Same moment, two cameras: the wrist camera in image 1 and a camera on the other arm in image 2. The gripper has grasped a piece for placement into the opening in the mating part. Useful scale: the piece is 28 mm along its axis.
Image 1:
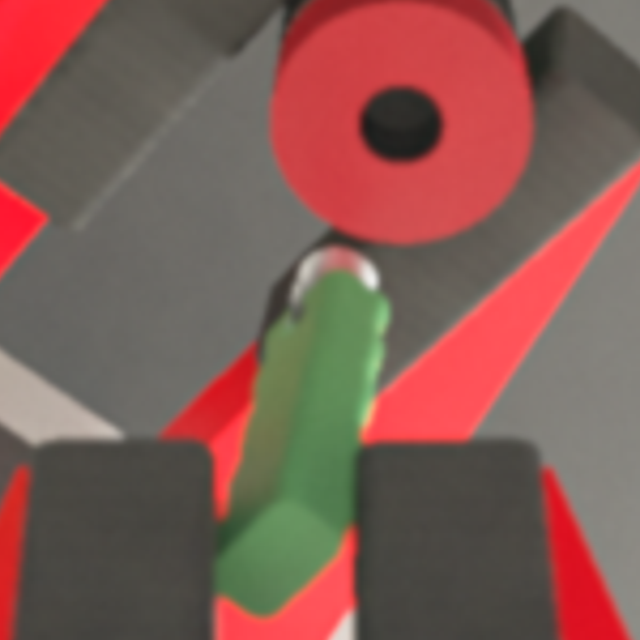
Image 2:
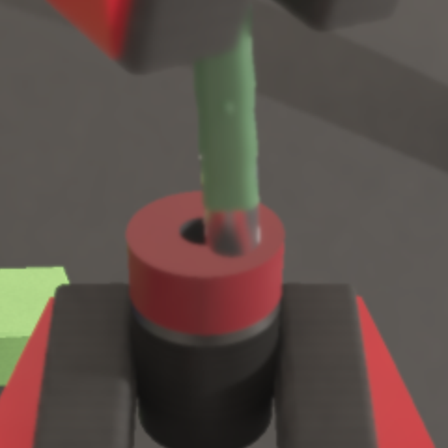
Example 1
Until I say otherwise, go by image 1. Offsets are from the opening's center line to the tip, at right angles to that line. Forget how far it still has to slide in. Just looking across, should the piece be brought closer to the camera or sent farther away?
closer

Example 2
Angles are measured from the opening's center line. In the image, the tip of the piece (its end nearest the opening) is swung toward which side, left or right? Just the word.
right

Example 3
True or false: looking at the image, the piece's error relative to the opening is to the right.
False

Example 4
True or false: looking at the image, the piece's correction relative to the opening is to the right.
True

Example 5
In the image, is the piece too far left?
Yes
